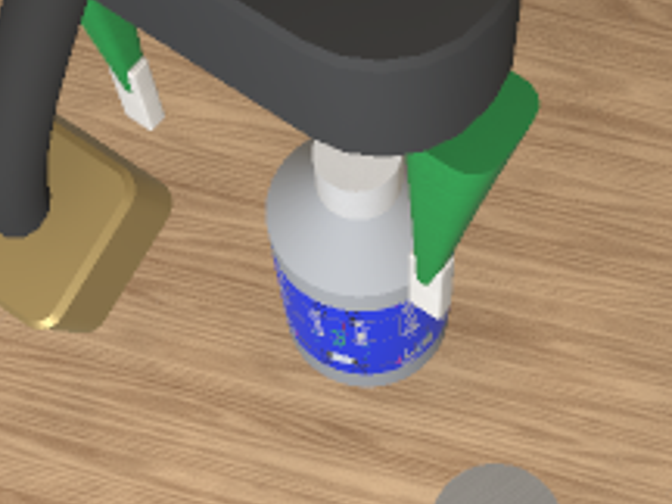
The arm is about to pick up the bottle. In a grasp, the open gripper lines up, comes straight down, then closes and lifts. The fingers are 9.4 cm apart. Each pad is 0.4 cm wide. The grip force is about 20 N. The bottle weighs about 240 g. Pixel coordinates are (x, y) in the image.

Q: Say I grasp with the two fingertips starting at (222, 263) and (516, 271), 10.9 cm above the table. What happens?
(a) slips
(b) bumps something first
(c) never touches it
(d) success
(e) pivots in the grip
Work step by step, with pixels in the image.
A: Way in: clear.
Between the pads: nothing. They close 1.1 cm to the side of it.
Answer: c
